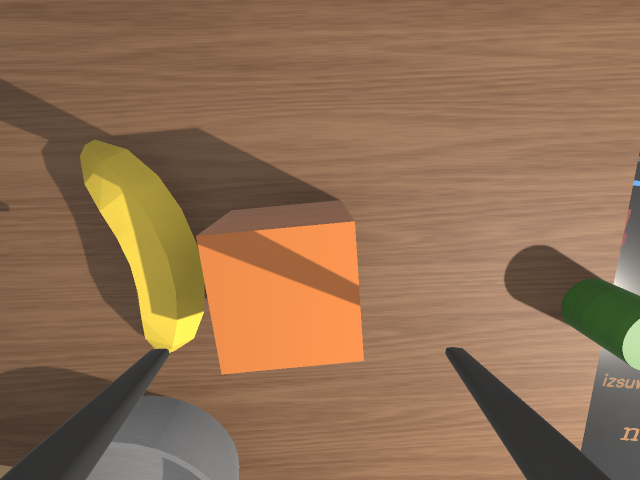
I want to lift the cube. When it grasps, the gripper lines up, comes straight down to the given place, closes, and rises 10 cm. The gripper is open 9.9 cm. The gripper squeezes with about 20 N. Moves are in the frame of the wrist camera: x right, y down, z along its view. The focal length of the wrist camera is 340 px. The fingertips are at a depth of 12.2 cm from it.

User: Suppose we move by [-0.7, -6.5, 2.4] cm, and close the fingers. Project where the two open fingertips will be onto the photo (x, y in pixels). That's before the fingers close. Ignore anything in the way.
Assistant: [178, 182] and [408, 184]

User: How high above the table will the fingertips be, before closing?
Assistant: 3.5 cm

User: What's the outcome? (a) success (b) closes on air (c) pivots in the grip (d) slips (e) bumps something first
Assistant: b

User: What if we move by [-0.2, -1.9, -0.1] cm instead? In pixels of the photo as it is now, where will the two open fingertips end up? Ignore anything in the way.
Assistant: [163, 300] and [441, 300]

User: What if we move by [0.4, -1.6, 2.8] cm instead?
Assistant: [206, 295] and [431, 295]

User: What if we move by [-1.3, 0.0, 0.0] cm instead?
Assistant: [132, 351] and [409, 350]
